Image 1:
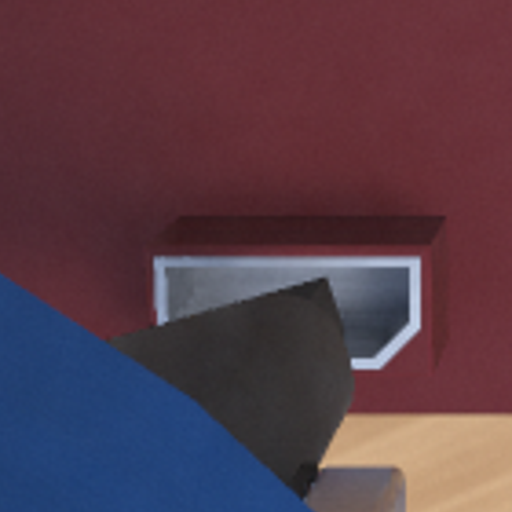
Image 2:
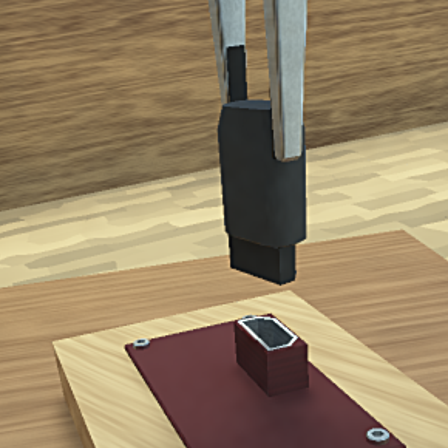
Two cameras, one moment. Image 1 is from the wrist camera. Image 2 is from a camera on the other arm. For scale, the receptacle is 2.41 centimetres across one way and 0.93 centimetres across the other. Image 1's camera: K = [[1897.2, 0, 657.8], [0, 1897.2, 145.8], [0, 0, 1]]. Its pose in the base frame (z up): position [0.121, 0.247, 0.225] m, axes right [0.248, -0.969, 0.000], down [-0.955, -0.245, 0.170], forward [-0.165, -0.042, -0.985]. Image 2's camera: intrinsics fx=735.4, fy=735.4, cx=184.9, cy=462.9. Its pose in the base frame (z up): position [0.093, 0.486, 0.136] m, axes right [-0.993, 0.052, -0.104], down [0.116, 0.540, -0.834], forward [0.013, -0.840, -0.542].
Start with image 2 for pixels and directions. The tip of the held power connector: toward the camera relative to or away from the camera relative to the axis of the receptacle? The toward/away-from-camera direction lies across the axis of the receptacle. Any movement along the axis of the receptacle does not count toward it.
toward

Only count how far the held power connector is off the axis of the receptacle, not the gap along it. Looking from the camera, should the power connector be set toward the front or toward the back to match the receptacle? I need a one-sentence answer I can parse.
It should be set toward the back.

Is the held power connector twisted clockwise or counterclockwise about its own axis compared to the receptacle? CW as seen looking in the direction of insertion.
counterclockwise

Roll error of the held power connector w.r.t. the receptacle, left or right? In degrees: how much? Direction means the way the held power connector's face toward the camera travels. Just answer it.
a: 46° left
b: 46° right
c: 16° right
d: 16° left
c
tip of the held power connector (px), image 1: [216, 359]
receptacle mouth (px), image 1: [288, 313]
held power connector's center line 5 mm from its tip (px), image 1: [202, 375]
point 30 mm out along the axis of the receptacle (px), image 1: [219, 405]
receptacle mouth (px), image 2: [269, 331]
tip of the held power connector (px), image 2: [266, 272]
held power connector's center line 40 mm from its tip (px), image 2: [259, 127]
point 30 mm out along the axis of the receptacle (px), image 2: [264, 236]
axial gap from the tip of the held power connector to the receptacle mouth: 20 mm
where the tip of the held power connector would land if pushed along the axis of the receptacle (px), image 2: [269, 335]
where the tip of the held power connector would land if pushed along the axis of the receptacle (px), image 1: [262, 302]

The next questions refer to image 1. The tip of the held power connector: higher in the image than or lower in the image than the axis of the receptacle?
higher

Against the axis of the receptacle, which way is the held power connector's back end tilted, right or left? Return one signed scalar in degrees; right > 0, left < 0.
0
